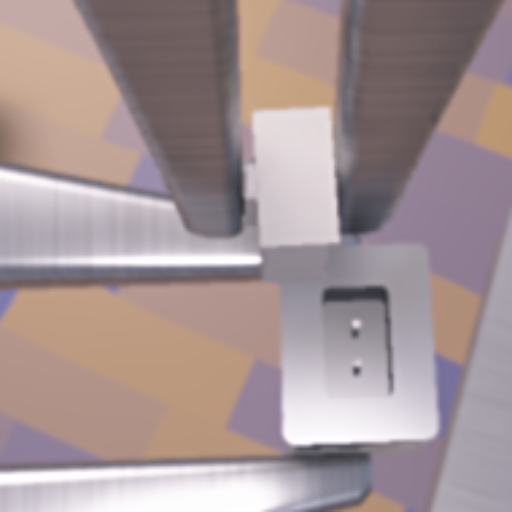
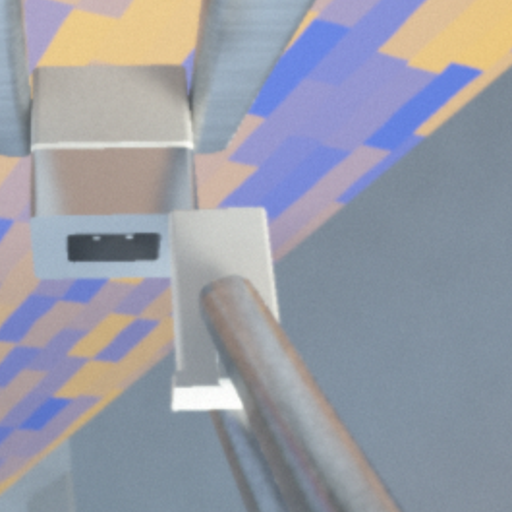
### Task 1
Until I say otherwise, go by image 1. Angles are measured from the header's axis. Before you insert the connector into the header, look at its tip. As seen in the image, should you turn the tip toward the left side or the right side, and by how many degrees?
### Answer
The right side, 3 degrees

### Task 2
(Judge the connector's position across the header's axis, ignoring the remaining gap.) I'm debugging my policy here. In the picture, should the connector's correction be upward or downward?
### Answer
Downward

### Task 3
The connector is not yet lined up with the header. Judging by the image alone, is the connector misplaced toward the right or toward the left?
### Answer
Toward the left
